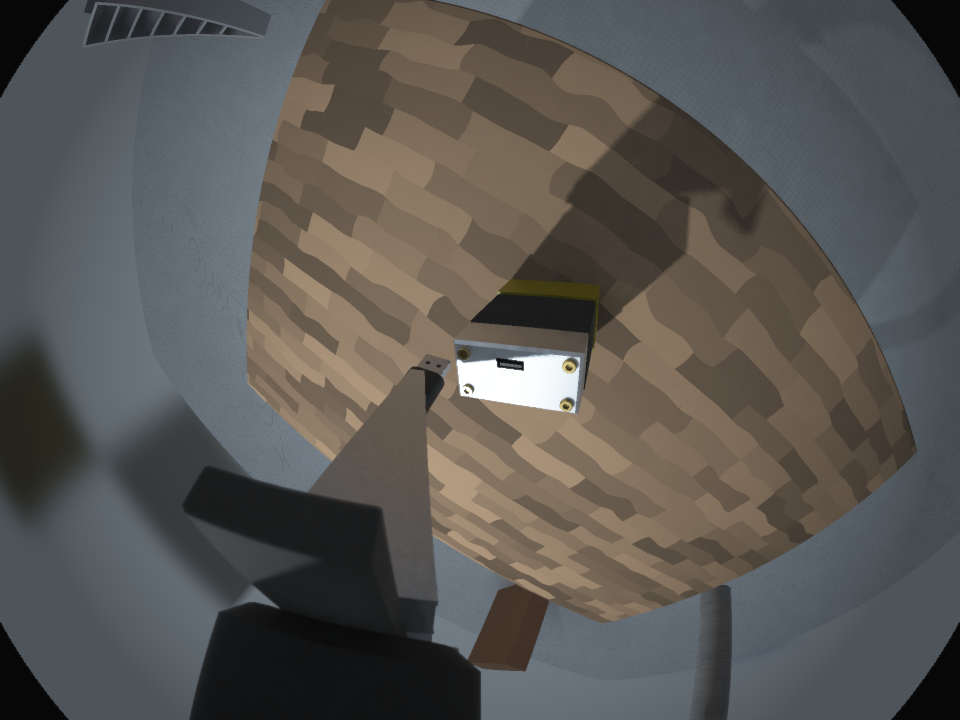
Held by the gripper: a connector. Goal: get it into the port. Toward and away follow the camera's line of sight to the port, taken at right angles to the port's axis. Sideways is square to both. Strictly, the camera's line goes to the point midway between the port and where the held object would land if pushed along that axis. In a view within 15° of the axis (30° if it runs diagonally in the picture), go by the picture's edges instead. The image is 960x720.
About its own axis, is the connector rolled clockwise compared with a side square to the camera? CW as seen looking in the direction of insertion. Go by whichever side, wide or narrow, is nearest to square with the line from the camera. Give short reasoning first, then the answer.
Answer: Across its tip, its midline runs from (426, 357) to (450, 364)
Square to the camera, that would run from (427, 353) to (449, 368)
So it's rolled about 26° counterclockwise
So: no

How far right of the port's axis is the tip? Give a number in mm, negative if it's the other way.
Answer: -25.3

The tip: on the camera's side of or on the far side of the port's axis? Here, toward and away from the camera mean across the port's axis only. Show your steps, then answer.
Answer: Tip at (438, 360), port at (510, 364)
Gap along the axis ≈ 2.2 mm
Pushed straight in, it lands at (440, 358)
Its miss has a component of 38.7 px away from the camera
Scale that way ≈ 1.83 px/mm
Offset = 38.7 / 1.83 = 21.1 mm
So: far side

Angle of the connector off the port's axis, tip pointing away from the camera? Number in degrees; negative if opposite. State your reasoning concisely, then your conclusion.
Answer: If it were straight, the connector would be seen about 41° from end-on
It's seen about 46° from end-on
Its back end leans 46 - 41 = 5° away from the camera, so its tip points towards the camera
So: -5

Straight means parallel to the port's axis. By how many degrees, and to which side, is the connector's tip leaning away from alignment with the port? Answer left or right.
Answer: 6 degrees, left

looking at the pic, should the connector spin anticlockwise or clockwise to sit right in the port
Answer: anticlockwise
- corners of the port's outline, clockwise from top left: (496, 357), (524, 361), (524, 371), (496, 367)
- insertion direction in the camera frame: [0.36, -0.46, 0.81]
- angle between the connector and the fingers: 20°
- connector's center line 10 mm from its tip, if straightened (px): (428, 371)
